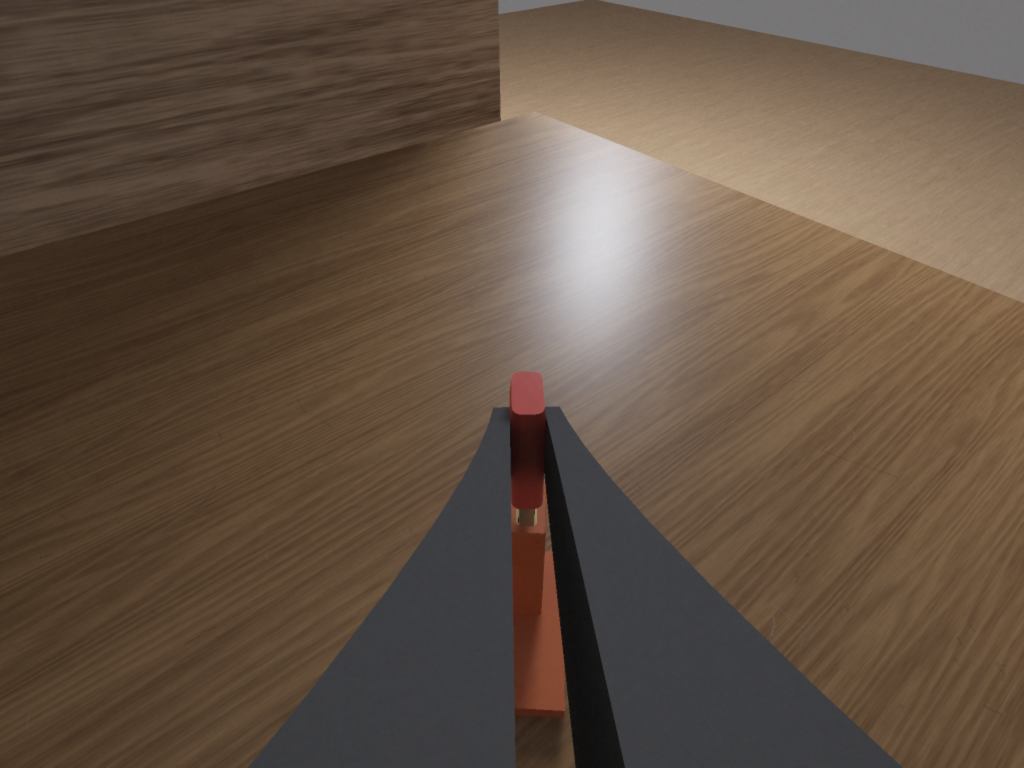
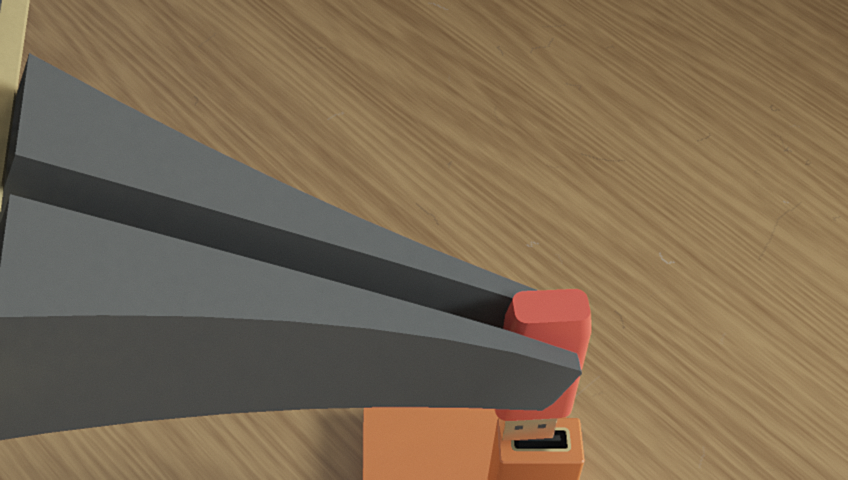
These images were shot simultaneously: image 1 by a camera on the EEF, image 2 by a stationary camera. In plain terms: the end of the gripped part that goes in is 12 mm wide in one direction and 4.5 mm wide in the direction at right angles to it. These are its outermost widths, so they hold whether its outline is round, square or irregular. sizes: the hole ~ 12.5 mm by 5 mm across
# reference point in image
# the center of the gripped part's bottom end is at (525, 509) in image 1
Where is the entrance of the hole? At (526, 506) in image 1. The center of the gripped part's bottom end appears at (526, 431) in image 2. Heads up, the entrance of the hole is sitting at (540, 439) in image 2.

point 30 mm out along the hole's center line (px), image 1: (527, 442)
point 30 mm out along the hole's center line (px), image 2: (556, 368)
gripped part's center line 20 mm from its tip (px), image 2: (535, 384)
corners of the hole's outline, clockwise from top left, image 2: (513, 430), (566, 430), (568, 449), (514, 448)
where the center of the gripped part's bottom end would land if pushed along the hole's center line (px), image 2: (524, 438)
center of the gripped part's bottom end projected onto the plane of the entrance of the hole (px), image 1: (525, 516)
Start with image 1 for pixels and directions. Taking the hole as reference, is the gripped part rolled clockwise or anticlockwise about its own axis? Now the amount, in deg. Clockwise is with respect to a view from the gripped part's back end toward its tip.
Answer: 4° anticlockwise
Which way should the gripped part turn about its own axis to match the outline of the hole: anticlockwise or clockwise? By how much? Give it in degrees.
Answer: 4° clockwise
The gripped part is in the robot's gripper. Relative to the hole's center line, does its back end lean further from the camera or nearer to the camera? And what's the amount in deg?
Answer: 0°
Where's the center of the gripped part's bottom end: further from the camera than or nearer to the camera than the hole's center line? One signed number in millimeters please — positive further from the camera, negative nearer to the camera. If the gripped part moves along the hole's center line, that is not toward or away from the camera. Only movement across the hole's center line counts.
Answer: -3.6
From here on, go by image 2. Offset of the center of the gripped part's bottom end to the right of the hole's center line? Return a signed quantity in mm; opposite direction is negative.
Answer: -3.6
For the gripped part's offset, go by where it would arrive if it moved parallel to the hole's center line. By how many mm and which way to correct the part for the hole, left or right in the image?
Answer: 3.6 mm right
